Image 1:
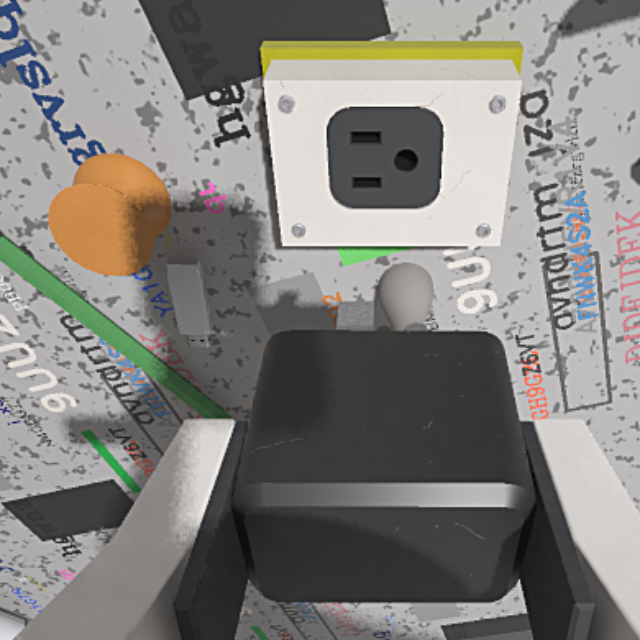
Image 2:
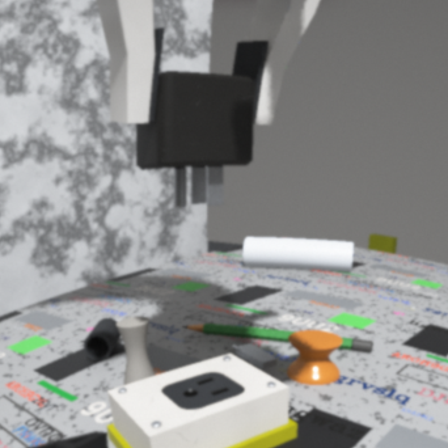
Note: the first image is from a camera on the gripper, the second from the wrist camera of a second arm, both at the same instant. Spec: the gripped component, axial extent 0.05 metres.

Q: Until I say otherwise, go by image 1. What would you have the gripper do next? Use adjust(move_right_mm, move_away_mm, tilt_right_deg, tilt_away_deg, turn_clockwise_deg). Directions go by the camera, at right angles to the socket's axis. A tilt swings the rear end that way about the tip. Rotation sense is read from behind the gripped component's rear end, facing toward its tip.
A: adjust(0.1, 0.0, 0, 0, 0)
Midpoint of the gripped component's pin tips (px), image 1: (384, 331)
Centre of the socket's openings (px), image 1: (384, 161)
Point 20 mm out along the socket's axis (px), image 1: (385, 193)
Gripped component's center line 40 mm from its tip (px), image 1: (384, 500)
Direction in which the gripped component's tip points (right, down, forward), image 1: [0.00, -0.67, 0.74]
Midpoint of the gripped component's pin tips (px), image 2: (194, 205)
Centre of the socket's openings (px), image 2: (202, 389)
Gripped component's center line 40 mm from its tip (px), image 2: (195, 102)
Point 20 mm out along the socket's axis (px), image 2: (199, 346)
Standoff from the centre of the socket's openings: 78.0 mm
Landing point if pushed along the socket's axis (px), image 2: (202, 389)
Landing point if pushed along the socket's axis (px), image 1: (384, 161)
